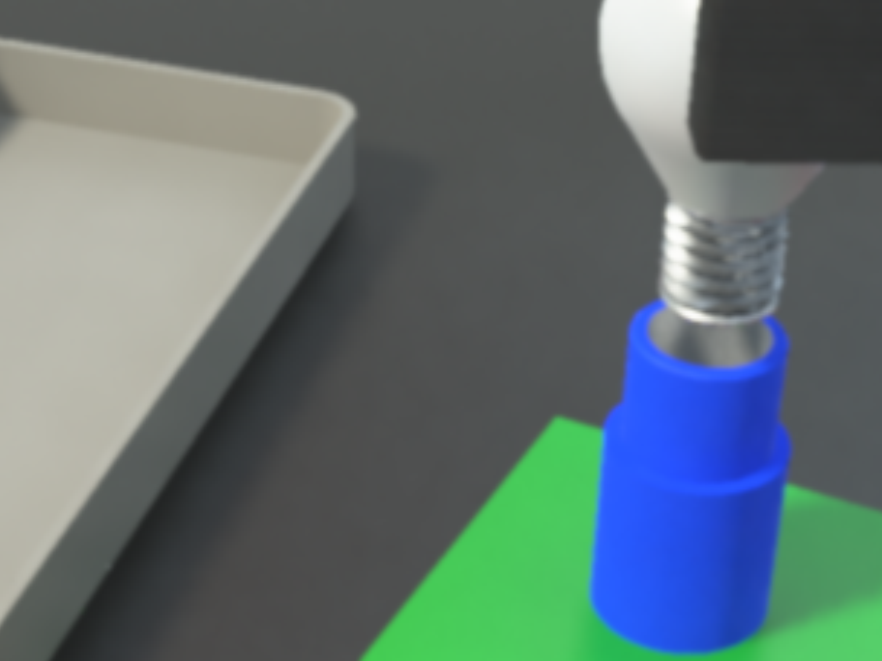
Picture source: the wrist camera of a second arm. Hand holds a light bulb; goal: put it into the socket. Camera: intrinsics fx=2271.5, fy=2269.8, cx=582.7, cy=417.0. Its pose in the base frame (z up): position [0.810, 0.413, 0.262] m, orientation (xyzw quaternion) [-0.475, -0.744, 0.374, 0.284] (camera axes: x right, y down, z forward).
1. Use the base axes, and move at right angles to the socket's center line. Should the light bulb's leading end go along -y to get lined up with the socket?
Yes
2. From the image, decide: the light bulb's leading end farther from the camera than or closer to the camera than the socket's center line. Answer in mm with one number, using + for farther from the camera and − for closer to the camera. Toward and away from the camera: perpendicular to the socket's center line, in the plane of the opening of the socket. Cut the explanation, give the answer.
-3.1
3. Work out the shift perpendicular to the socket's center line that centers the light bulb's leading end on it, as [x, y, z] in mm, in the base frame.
[-2.8, -1.4, 0.0]
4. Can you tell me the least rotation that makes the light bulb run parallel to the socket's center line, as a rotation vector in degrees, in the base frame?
[-1, 1, 0]
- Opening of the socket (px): (709, 333)
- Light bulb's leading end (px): (718, 298)
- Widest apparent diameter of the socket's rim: 127 px
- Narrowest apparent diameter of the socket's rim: 66 px
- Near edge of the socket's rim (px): (705, 367)
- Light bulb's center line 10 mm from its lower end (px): (726, 221)
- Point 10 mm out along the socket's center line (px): (718, 259)
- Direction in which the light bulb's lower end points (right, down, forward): [-0.06, 0.84, 0.54]
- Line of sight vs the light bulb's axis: 60°
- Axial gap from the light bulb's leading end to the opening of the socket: 6.7 mm
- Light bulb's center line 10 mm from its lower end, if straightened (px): (727, 222)
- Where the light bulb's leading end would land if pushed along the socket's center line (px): (712, 348)
